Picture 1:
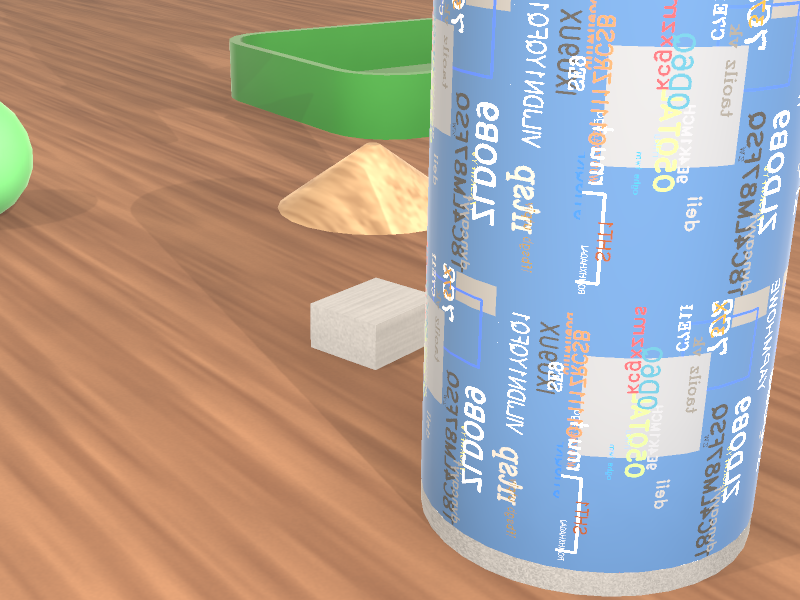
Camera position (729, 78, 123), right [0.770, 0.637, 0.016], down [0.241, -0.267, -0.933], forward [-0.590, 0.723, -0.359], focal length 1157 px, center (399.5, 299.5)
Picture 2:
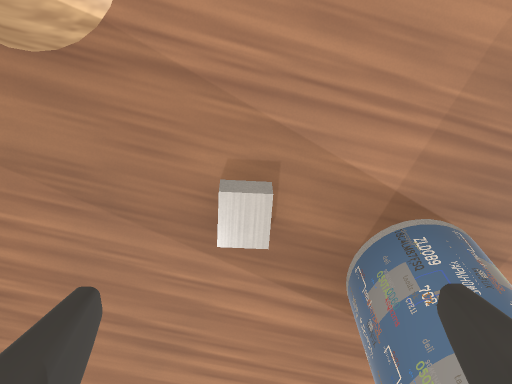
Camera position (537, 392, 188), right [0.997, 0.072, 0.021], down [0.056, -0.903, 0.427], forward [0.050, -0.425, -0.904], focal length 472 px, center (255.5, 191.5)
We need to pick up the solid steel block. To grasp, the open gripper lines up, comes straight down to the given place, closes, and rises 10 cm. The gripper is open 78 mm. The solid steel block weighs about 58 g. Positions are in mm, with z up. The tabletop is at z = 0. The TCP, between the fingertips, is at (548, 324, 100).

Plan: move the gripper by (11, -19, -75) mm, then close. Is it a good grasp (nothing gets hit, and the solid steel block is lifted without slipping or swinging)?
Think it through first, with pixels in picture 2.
Open fingertips: (185, 219) and (383, 218)
Their height above the table: 26 mm
Way in: clear.
Between the pads: nothing. They close 13 mm short of it.
Answer: No.

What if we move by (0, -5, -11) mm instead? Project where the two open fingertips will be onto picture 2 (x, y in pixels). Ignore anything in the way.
(114, 287) and (417, 284)

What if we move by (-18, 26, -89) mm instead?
(114, 92) and (321, 92)

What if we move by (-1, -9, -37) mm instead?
(131, 248) and (383, 247)

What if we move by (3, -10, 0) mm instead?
(116, 337) and (439, 333)

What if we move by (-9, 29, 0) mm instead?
(45, 184) and (427, 182)
